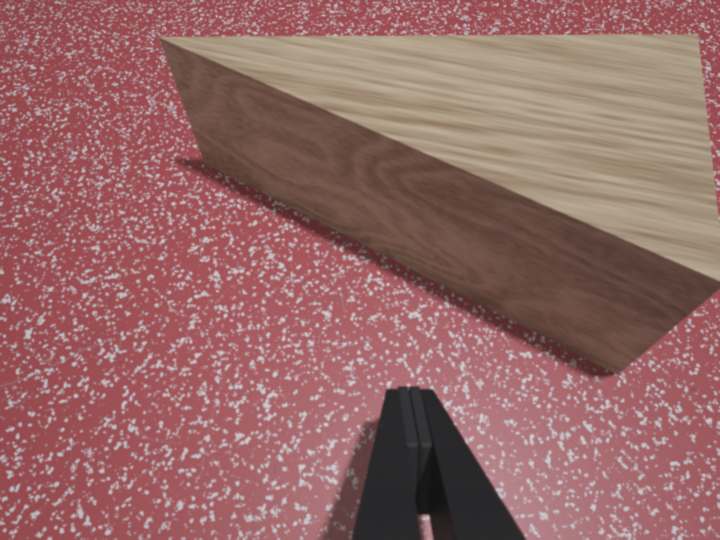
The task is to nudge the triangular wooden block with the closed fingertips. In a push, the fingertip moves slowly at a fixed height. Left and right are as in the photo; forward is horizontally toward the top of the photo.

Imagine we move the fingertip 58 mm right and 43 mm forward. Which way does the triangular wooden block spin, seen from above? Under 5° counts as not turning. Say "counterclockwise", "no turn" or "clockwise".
counterclockwise

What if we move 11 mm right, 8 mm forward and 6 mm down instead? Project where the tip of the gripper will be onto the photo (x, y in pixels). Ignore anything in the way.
(451, 387)
